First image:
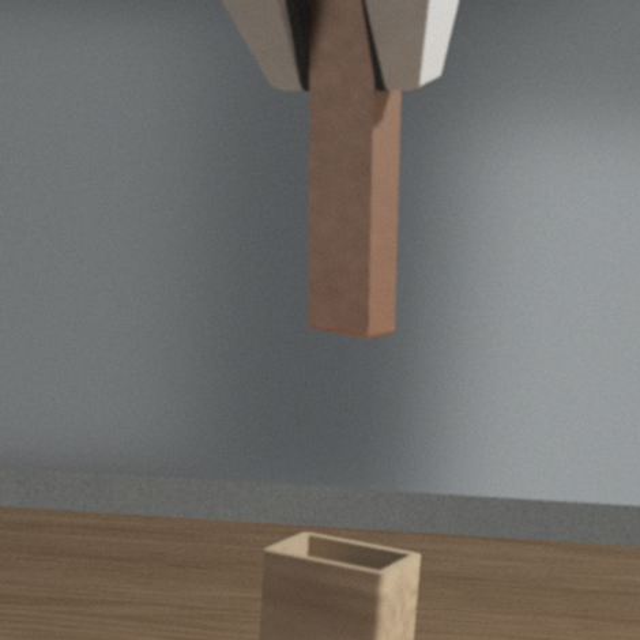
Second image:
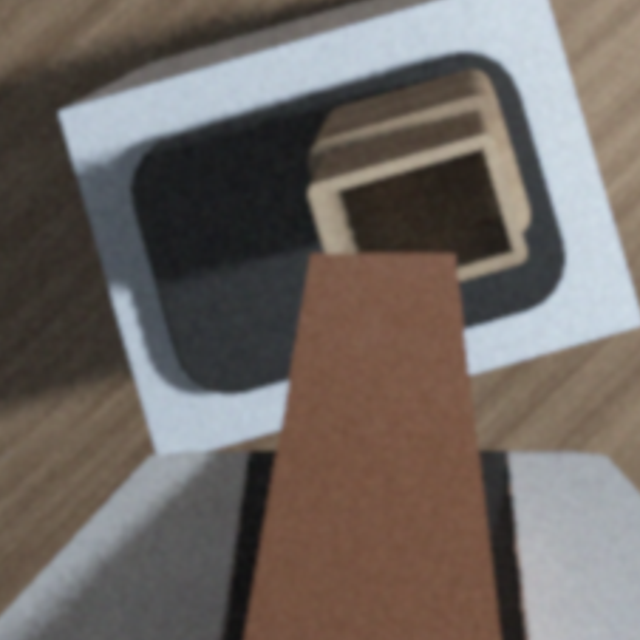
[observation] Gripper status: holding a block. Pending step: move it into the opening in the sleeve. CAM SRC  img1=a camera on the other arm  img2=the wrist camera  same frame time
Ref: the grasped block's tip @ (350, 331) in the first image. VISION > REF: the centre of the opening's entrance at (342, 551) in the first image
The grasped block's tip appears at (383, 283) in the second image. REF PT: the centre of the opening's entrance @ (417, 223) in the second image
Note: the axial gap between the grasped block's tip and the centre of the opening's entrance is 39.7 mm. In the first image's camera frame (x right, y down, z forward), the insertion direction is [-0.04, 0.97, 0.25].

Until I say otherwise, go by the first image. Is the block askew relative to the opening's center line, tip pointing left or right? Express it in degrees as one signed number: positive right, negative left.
3
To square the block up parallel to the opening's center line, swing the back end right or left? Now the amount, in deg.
Right, 3 degrees
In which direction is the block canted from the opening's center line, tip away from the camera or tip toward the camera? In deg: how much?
Away, 5 degrees
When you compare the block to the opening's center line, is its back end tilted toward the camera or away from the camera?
Toward
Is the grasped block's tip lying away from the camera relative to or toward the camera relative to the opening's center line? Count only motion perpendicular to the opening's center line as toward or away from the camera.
Away
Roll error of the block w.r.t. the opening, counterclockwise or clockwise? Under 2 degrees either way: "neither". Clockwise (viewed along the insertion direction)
Clockwise
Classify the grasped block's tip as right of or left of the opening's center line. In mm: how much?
Left, 1 mm
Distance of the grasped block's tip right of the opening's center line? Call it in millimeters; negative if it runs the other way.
-1
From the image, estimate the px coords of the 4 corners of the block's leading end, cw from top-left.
(314, 329), (334, 325), (388, 334), (368, 338)
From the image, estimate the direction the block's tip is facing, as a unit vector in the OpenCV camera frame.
[0.02, 0.94, 0.33]
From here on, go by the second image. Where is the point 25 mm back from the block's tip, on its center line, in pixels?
(380, 380)
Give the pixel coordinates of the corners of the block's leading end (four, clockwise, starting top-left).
(318, 257), (447, 257), (447, 308), (318, 308)
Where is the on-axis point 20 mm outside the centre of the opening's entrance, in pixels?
(416, 257)
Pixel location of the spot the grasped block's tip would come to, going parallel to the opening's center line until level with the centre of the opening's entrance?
(392, 209)
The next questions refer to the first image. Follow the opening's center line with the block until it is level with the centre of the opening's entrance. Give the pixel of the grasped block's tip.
(336, 546)
